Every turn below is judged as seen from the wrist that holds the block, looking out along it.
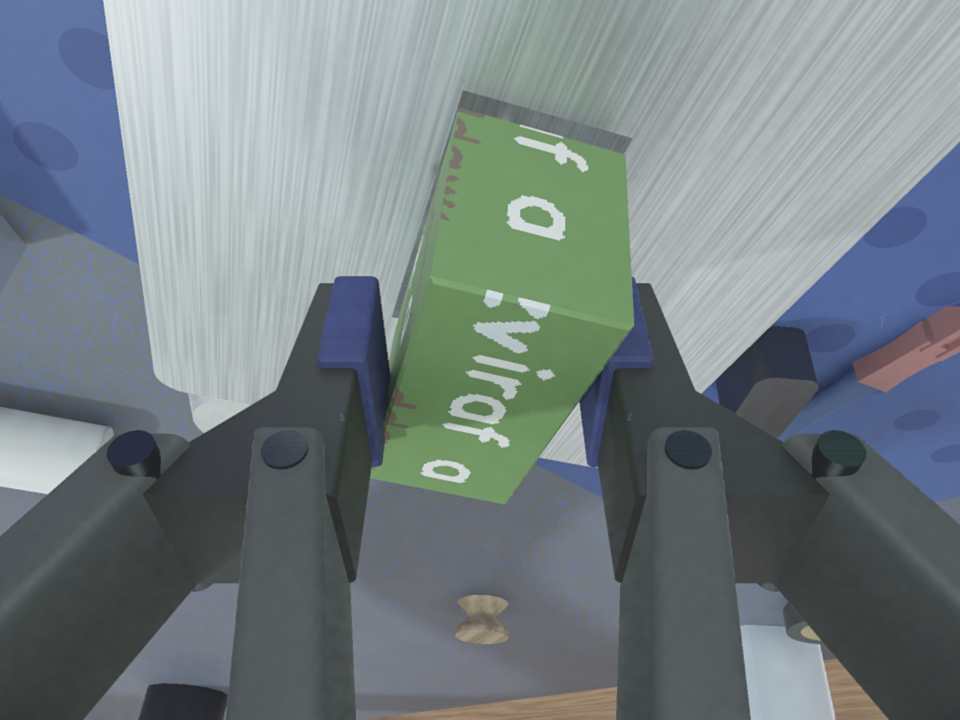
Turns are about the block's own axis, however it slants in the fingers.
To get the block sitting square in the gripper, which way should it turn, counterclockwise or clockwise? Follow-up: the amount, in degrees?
counterclockwise, 15°
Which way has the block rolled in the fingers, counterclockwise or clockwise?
clockwise
